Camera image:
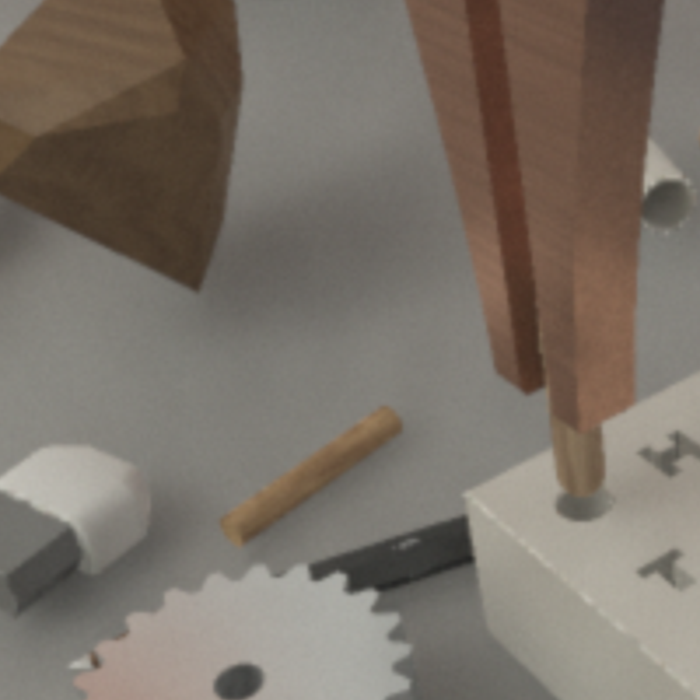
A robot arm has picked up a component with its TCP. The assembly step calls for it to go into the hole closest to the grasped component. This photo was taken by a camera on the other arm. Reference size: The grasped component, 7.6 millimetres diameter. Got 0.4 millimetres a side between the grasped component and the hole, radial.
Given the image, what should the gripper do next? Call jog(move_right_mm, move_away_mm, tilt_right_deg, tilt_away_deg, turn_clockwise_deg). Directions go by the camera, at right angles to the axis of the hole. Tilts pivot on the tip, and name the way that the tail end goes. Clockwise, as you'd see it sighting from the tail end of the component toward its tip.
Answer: jog(0.0, 0.0, 0, 0, 0)
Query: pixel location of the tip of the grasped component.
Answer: (582, 490)
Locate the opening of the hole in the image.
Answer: (584, 502)
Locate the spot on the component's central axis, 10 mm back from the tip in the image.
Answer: (577, 439)
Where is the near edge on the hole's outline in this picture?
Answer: (586, 519)
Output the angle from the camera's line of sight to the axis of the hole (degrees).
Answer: 50 degrees
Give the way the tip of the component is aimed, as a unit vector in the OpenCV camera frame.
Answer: [0.10, 0.75, 0.65]
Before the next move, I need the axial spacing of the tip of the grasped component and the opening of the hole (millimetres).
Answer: 2.2 mm
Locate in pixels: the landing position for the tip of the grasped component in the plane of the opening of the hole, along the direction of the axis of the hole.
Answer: (584, 502)
